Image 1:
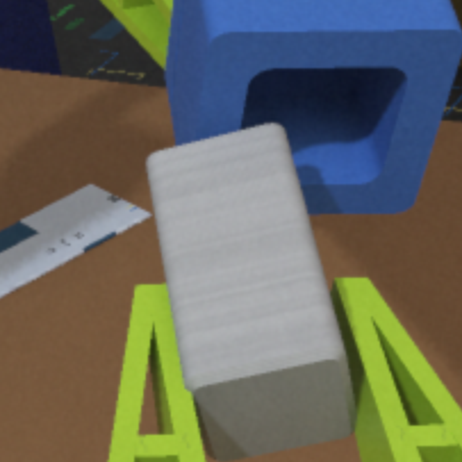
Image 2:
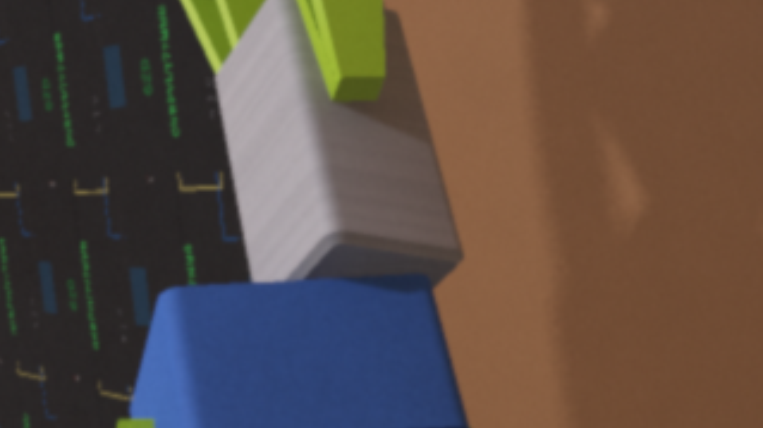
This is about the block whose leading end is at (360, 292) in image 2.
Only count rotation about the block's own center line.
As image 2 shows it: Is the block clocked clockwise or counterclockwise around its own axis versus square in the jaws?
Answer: Clockwise
